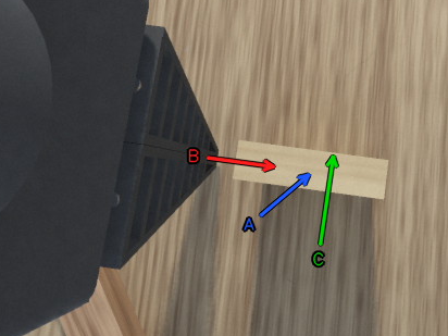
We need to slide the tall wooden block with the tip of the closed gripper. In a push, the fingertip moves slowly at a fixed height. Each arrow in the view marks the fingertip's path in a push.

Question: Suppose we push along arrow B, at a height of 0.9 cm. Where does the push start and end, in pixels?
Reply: From [208, 157] to [273, 166]

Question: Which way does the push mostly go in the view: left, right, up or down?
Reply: right

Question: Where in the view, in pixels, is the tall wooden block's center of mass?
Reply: [314, 171]

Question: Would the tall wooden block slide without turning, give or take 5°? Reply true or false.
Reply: true
